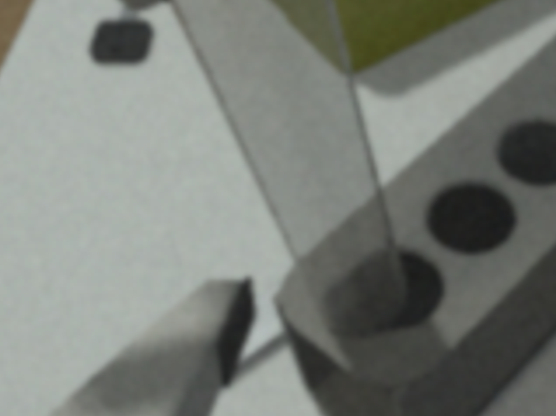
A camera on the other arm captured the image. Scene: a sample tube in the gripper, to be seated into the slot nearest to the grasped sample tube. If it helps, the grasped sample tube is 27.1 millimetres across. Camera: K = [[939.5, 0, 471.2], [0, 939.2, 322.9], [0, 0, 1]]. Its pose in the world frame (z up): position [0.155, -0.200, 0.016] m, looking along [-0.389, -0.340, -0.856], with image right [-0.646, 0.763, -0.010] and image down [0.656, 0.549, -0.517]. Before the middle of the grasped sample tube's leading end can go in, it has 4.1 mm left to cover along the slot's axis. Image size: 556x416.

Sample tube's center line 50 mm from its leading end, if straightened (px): (338, 182)
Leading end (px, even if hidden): (360, 293)
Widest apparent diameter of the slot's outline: 95 px
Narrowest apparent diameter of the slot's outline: 78 px
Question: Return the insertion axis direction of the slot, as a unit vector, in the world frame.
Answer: [0.00, 0.00, -1.00]
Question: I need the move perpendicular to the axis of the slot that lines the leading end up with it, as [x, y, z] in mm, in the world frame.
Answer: [-10.2, 4.5, 0.0]
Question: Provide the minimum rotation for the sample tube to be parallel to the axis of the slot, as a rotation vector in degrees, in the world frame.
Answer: [3, -7, 0]
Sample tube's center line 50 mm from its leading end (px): (328, 204)
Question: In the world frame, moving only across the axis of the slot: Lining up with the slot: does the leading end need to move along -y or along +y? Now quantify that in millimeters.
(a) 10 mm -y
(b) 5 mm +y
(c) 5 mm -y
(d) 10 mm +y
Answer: b
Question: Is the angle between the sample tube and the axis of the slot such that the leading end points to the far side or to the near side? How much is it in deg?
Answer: Far side, 7 deg
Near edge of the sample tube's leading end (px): (367, 330)
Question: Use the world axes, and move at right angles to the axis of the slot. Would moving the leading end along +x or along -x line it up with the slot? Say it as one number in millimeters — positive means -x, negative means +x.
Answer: 10
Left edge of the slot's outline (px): (350, 294)
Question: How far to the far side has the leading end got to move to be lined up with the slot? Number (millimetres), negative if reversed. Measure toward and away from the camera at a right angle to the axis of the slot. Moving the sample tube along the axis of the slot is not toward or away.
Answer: 3
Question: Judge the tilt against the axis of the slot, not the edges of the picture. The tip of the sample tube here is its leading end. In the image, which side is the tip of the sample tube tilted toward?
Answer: Right
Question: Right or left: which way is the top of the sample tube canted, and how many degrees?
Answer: Left, 4 degrees
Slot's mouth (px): (396, 287)
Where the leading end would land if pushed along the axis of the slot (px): (362, 301)
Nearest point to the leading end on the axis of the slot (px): (395, 279)
